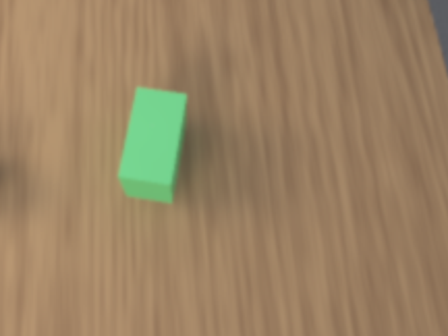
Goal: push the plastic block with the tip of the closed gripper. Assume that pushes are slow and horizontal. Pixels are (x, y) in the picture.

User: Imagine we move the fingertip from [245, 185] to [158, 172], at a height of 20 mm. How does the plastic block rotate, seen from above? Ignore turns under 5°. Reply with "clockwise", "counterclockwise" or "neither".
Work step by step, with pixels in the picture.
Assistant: In the picture, it goes mostly left.
The center of mass is at [155, 147].
The push's line passes below the center of mass.
Pushing left, below the center of mass, turns it clockwise.
Answer: clockwise
